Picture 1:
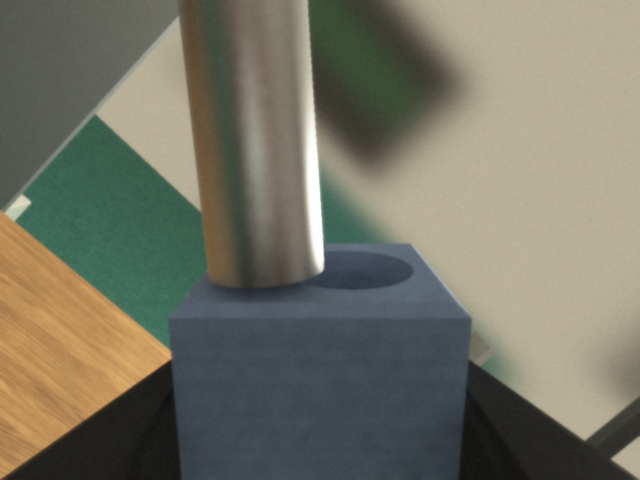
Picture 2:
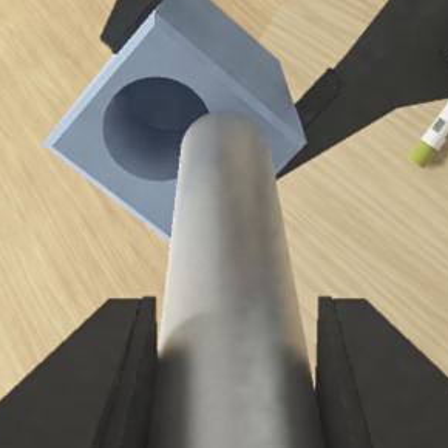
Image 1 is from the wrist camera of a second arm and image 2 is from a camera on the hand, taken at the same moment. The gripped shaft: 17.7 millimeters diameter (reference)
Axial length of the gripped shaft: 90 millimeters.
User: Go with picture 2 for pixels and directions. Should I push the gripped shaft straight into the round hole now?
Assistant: Not yet. Swing the gripped shaft's rear end 4° nearer to the camera, pivoting on its tip. Shift the gripped shaft 0.0140 m to the left and 0.0019 m nearer to the camera. Then guide it straight in.
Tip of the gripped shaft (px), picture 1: (266, 270)
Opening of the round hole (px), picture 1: (347, 267)
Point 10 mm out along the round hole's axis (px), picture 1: (348, 208)
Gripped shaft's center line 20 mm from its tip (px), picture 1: (255, 139)
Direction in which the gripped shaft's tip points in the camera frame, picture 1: [0.06, 0.98, 0.19]
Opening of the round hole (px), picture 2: (157, 130)
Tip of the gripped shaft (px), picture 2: (225, 151)
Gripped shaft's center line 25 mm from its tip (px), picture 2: (227, 212)
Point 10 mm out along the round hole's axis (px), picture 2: (152, 146)
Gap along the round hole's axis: 0.0012 m
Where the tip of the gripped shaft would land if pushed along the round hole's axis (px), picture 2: (225, 149)
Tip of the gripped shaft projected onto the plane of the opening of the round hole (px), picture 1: (267, 278)
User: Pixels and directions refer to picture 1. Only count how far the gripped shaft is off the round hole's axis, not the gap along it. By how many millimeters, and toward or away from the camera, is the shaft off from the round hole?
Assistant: 5.4 mm toward the camera.
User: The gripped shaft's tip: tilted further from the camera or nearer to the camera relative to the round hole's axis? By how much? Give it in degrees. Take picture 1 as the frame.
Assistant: Nearer, 3°
